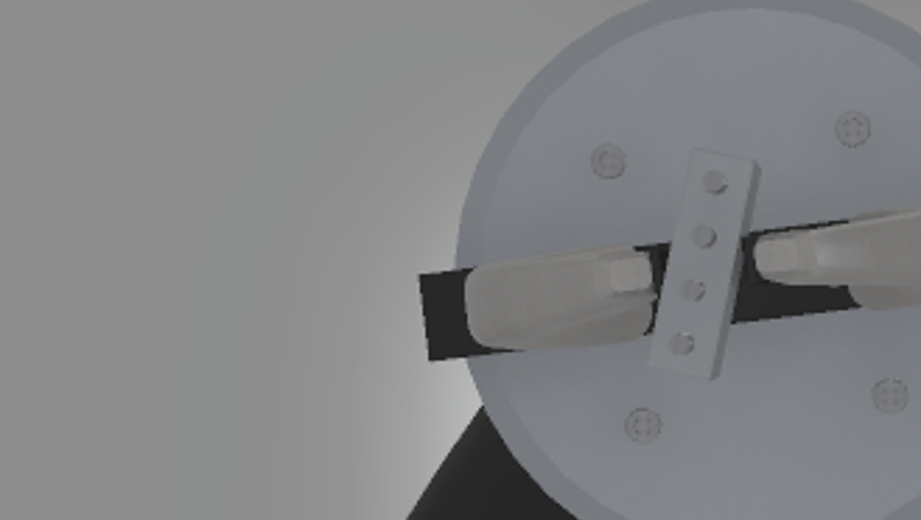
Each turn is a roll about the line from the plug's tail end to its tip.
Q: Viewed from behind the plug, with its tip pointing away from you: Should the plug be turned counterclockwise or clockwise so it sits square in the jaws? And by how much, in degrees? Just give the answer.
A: clockwise, 19°
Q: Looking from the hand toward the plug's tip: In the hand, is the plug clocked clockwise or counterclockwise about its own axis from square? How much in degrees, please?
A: counterclockwise, 19°
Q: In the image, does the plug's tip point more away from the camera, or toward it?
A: toward
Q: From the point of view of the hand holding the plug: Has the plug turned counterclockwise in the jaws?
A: yes
